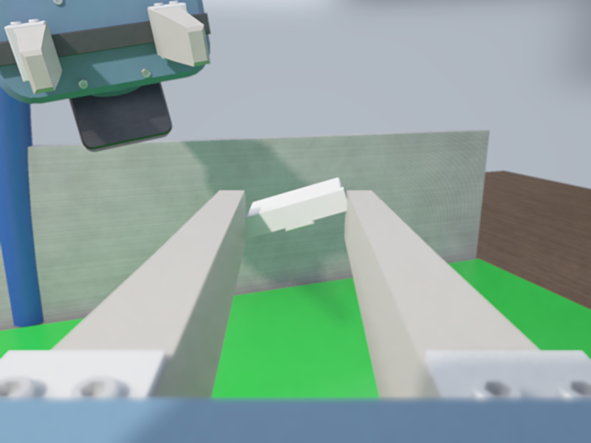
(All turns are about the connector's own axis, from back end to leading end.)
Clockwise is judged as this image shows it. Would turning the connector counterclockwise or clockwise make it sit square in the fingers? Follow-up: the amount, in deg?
18° clockwise
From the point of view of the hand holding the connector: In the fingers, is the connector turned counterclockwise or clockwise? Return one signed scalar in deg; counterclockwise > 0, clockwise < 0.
18
